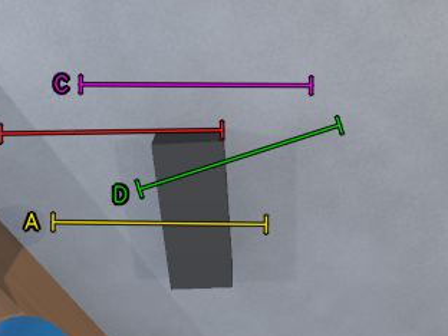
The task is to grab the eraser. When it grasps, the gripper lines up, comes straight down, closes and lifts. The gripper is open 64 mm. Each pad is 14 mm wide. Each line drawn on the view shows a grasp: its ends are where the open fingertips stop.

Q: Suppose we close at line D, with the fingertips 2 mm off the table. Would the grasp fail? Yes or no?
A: No
